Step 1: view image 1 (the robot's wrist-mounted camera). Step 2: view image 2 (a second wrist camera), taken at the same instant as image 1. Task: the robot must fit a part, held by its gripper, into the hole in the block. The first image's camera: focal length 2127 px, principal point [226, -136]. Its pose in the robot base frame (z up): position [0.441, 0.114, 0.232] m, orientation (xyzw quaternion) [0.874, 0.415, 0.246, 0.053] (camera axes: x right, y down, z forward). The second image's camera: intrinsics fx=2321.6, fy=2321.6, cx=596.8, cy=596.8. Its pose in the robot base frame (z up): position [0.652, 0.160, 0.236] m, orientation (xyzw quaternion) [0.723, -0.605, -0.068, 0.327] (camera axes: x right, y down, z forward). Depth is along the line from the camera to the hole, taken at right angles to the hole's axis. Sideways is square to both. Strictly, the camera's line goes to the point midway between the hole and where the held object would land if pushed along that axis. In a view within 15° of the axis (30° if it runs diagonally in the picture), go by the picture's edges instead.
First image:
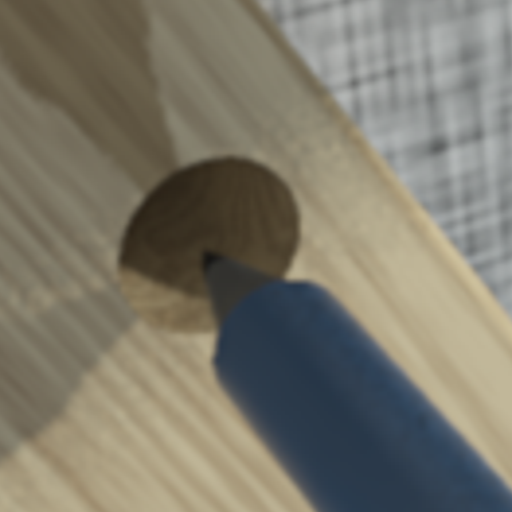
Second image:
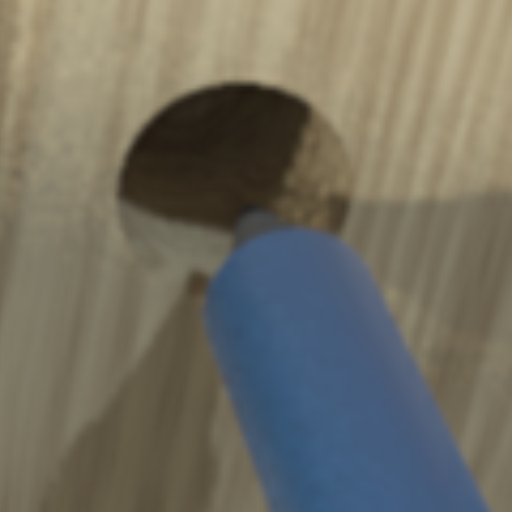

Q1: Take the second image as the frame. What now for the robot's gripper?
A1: It's lined up and straight, so slide it straight in.
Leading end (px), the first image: [206, 255]
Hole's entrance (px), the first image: [210, 246]
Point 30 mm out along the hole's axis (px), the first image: [335, 394]
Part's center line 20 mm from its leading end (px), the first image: [286, 352]
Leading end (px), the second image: [248, 211]
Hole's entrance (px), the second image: [235, 193]
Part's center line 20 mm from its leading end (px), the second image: [294, 317]
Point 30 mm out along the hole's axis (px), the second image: [304, 356]
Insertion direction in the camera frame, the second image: [-0.30, -0.56, 0.78]
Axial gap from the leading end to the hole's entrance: 1.8 mm
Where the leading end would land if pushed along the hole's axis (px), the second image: [245, 202]
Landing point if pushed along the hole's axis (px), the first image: [199, 248]
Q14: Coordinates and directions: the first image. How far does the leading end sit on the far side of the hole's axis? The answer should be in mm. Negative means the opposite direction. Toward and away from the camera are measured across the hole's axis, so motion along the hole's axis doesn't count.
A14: -0.8
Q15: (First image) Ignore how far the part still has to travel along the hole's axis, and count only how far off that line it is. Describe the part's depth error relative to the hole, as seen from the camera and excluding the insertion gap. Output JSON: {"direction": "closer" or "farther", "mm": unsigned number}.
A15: {"direction": "closer", "mm": 0.8}
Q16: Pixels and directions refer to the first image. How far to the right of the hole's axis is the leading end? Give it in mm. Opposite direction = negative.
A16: -1.0
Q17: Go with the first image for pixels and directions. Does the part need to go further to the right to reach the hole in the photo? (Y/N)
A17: Y
